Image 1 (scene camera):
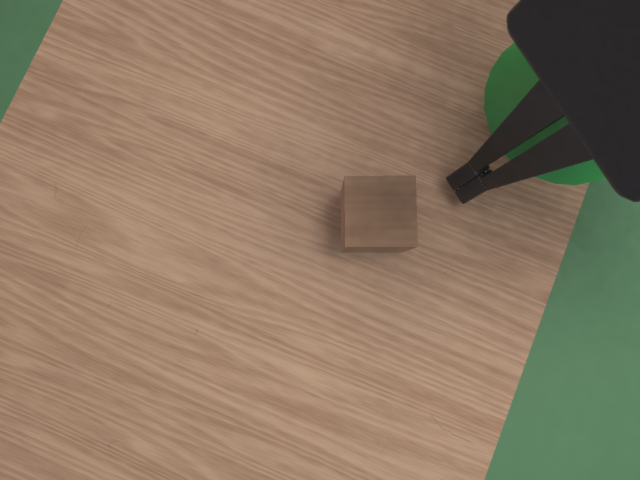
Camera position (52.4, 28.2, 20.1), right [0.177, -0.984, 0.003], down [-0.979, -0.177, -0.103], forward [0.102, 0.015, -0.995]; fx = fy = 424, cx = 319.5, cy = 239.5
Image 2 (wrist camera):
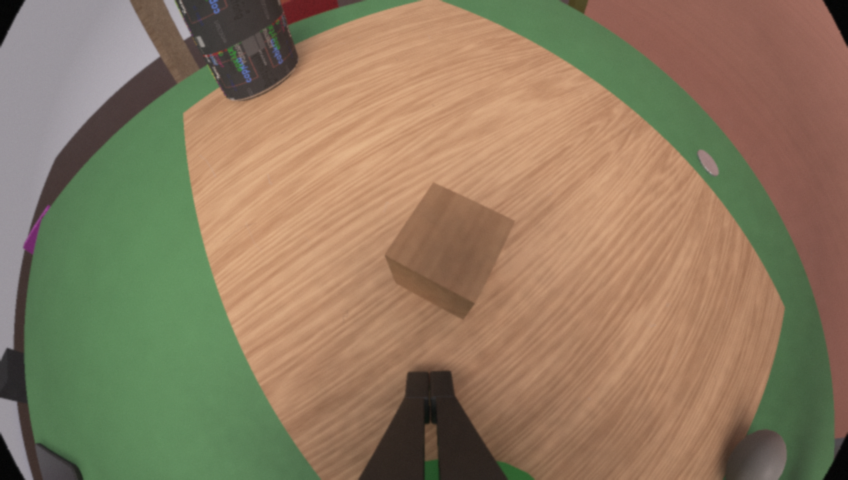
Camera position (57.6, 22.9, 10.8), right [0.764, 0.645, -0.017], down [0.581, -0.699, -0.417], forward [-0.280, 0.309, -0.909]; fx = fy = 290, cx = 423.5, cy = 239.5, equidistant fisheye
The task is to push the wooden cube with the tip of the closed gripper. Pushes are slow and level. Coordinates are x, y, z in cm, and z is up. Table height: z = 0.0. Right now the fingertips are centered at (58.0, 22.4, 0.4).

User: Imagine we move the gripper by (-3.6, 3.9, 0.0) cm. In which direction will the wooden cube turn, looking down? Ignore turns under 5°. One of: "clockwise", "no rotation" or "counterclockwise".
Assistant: clockwise

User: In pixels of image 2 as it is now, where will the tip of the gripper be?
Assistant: (421, 243)
